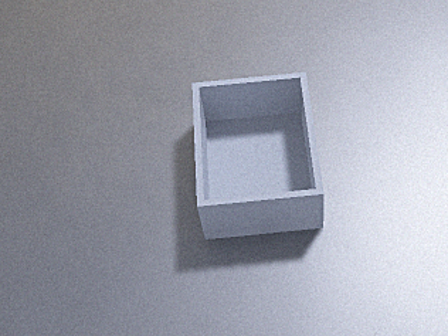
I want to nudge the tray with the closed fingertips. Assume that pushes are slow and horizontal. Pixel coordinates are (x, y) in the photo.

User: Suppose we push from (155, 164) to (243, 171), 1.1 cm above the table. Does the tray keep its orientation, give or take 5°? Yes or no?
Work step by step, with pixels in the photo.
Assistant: In the photo, it goes mostly right.
The center of mass is at (257, 158).
The push's line passes below the center of mass.
Pushing right, below the center of mass, turns it counterclockwise.
Answer: No
